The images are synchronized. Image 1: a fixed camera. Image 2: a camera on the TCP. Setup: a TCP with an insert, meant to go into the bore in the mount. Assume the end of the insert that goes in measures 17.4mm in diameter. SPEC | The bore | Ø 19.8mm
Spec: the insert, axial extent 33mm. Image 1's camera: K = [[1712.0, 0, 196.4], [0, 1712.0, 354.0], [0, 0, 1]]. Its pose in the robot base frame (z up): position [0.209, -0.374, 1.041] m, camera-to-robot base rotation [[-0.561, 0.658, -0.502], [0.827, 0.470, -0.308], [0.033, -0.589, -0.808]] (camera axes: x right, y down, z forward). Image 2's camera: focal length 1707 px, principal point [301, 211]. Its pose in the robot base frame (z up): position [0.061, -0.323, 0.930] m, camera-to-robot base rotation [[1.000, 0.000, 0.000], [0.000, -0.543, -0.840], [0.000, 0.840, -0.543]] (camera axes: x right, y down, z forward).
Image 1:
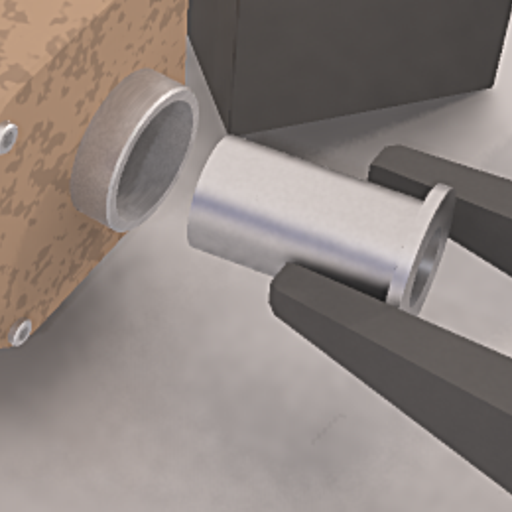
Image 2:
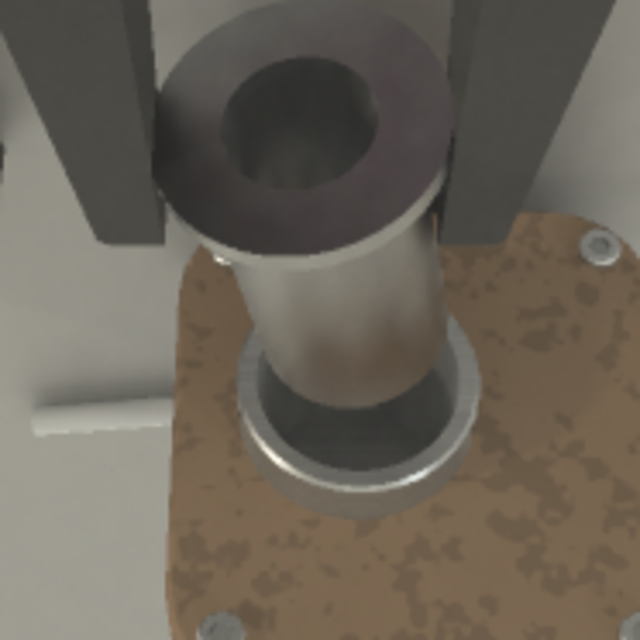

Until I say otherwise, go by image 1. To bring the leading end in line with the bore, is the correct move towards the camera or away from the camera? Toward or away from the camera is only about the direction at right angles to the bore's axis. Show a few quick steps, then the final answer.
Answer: Image 1: leading end at [212, 191], bore at [155, 161]
Image 2: leading end at [354, 321], bore at [358, 377]
Let g be the gap along the axis, d the offset away from image 1's camera, and s the offset downward in image 1
s ≈ -0.1 mm
In image 1 it looks 9.4 mm out along the axis: 0.93 g + 0.38 d = 9.4
In image 2 it looks -0.7 mm across the axis (right is positive): -0.66 d + 0.75 s = -0.7
Solving: g = 9.7 mm, d = 0.9 mm
Answer: towards
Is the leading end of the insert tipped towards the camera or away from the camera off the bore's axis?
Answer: towards
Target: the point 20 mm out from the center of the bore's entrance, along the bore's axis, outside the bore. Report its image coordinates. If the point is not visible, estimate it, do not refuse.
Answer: [269, 222]
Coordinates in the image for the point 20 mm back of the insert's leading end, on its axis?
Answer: [339, 236]
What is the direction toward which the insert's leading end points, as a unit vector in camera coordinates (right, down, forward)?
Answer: [-0.90, -0.35, 0.25]
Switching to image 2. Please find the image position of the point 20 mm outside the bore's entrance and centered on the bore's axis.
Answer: [364, 271]
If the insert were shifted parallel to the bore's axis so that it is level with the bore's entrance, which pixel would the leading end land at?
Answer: [351, 370]
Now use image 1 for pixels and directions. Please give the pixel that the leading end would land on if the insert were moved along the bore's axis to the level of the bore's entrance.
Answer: [157, 162]
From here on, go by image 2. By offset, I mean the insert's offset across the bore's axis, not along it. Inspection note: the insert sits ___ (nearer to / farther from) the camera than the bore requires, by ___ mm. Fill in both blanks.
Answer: Farther from, 0.7 mm
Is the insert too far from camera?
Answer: Yes
